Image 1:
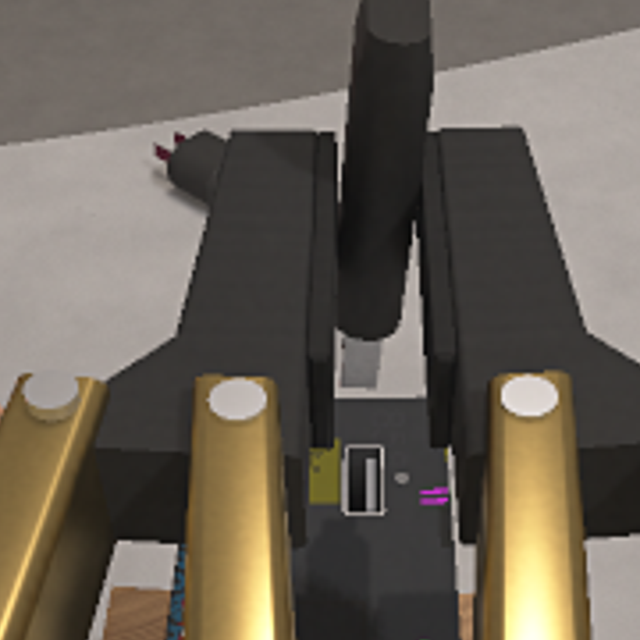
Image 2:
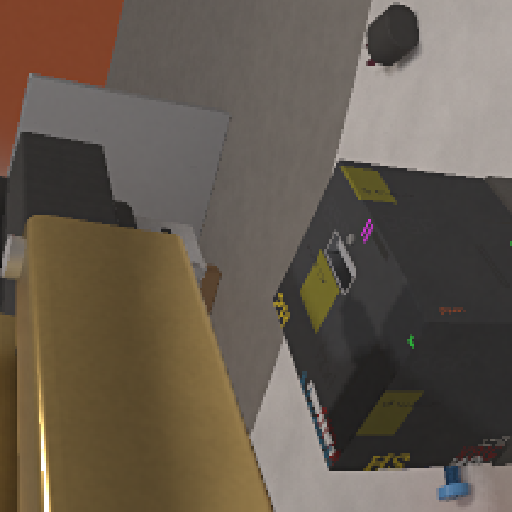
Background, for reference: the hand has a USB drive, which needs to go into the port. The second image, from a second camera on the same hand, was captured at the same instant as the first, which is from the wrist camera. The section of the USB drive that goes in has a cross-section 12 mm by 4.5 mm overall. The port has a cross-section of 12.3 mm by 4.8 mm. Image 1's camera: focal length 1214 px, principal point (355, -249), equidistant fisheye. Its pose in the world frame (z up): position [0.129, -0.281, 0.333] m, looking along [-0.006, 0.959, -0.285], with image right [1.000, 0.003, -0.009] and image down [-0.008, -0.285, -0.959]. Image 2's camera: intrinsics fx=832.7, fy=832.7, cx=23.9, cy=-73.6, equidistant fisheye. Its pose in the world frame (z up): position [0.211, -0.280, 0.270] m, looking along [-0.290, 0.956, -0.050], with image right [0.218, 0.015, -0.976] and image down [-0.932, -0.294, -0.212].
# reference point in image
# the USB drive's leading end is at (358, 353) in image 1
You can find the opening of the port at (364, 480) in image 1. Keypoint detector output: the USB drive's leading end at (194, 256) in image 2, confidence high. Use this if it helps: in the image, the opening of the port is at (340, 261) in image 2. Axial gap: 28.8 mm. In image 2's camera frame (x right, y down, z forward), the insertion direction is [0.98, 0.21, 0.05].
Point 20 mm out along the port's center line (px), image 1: (363, 386)
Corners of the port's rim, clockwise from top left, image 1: (346, 448), (380, 448), (382, 513), (346, 513)
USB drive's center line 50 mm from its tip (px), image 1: (396, 21)
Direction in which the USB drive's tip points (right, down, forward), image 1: [-0.08, 0.94, 0.34]
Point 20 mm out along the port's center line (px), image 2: (240, 251)
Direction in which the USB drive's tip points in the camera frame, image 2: [0.95, 0.27, 0.13]
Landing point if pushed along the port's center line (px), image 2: (343, 272)
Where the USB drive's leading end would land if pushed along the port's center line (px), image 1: (359, 493)

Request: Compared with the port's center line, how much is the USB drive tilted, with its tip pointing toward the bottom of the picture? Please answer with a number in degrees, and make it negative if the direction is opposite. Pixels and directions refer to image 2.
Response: 2

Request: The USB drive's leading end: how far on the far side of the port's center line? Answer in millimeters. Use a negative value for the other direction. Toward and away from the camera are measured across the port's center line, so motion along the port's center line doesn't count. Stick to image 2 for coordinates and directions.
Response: -1.7

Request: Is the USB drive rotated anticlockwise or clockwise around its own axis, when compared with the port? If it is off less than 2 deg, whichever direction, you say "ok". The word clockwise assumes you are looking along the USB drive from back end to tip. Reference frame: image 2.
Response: ok
